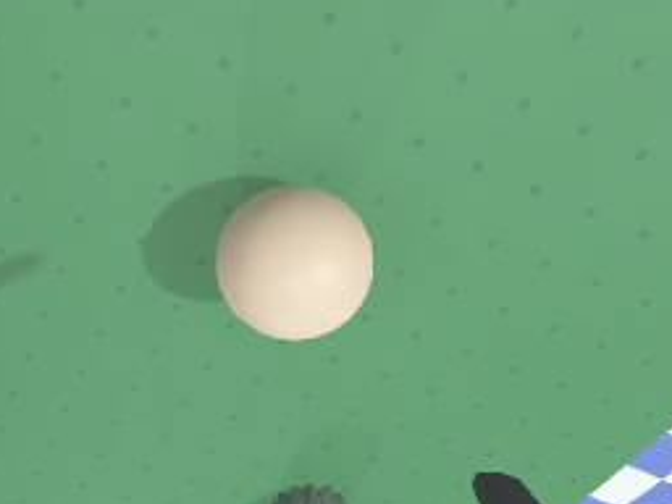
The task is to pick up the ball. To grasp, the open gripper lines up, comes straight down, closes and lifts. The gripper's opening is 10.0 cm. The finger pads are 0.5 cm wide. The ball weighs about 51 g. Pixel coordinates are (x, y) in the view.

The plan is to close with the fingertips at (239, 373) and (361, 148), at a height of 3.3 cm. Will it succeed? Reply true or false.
true
